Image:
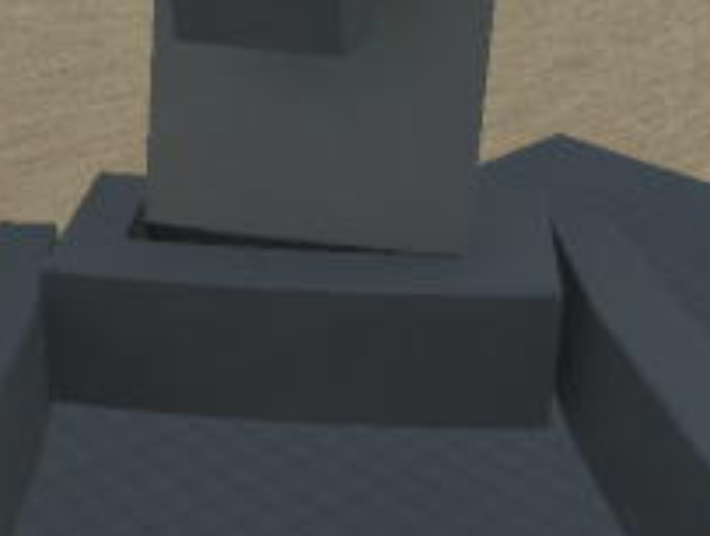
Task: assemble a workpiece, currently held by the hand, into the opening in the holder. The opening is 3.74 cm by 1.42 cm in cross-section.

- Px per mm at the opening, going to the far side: 3.6
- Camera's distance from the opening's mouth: 16.6 cm
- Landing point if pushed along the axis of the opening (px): (310, 234)
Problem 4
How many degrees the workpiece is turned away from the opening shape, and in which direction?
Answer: 3° clockwise
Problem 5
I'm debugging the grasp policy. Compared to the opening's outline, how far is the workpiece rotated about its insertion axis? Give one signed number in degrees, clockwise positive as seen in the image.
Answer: 3°
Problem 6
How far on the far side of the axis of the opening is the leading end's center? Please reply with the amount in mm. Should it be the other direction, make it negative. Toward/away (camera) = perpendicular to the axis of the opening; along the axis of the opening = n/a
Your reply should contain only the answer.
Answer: -3.0
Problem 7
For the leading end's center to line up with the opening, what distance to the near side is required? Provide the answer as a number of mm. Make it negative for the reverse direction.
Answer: -3.0
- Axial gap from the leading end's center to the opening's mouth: 1.4 mm
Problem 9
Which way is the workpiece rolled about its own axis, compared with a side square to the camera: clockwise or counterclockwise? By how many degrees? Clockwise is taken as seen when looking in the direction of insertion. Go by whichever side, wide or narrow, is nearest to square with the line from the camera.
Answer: 5° clockwise
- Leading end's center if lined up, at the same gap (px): (292, 212)
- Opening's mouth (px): (292, 223)
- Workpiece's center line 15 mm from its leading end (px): (319, 104)
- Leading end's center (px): (310, 223)
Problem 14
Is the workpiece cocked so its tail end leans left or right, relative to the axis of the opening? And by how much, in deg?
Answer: 3° right
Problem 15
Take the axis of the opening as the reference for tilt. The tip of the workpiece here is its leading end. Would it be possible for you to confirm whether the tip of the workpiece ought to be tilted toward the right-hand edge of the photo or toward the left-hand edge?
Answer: It ought to be tilted toward the right-hand edge.
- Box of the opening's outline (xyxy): [123, 190, 452, 254]
